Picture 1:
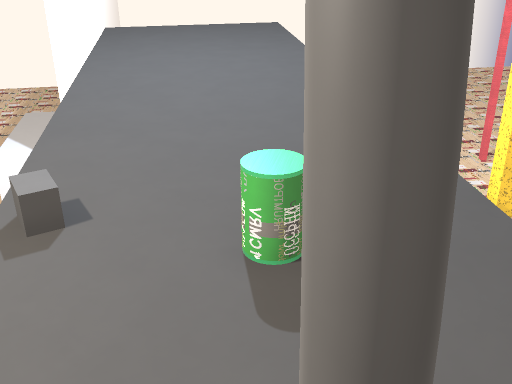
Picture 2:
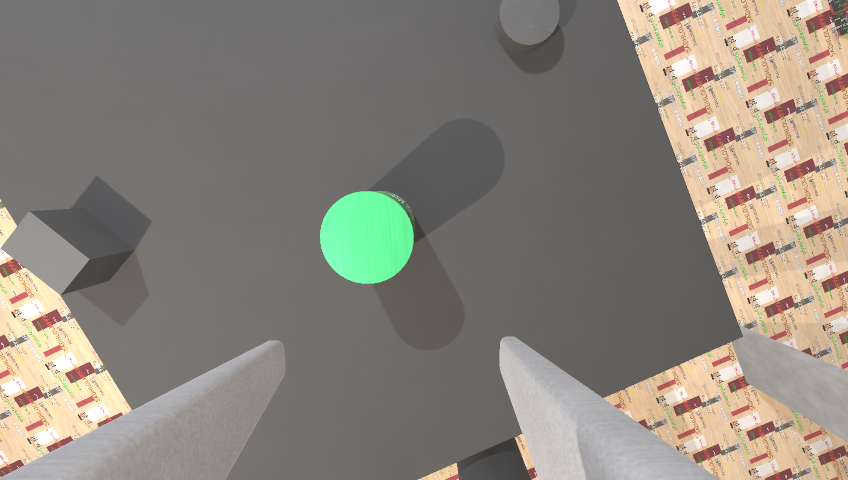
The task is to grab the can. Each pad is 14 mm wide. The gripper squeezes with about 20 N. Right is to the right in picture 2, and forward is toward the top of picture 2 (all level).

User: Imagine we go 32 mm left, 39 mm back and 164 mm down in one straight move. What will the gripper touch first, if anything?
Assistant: Nothing
